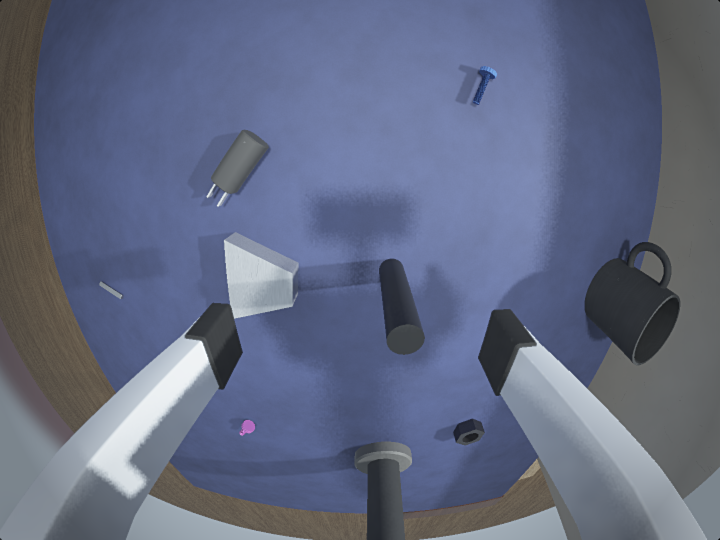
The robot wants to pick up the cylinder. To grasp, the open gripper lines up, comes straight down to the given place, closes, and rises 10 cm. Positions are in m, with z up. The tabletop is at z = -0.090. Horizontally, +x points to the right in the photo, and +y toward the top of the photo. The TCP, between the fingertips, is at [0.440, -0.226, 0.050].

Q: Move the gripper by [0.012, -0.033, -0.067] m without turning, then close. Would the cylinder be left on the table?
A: No.

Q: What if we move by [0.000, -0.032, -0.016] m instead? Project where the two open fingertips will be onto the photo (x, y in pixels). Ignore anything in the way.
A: [262, 362] and [459, 366]

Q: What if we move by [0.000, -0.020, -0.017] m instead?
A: [258, 342] and [463, 346]
